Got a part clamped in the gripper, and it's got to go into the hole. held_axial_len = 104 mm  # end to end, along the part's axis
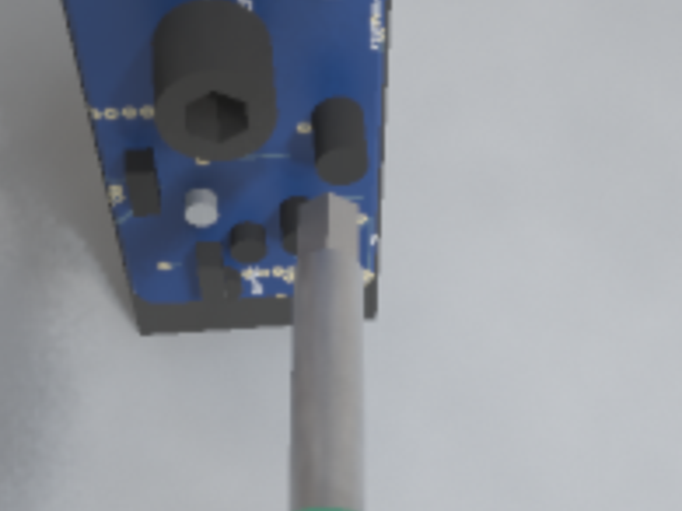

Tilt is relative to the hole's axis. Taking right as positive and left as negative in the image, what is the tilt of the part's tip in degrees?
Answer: 5°

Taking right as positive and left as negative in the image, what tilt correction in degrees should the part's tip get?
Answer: -5°

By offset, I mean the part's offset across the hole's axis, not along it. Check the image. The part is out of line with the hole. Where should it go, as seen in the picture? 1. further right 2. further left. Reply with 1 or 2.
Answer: 2

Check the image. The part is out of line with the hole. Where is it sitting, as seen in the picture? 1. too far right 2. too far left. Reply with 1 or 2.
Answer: 1

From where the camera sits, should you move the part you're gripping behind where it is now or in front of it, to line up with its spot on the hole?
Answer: In front

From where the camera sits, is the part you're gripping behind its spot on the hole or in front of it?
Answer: Behind

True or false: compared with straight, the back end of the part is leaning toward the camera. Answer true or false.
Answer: true

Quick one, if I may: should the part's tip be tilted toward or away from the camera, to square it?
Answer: Toward
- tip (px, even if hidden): [329, 215]
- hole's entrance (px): [216, 118]
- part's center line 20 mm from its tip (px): [328, 338]
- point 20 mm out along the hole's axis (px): [224, 251]

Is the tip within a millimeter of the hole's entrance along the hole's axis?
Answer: no
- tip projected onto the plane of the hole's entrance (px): [321, 136]
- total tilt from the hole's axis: 9°
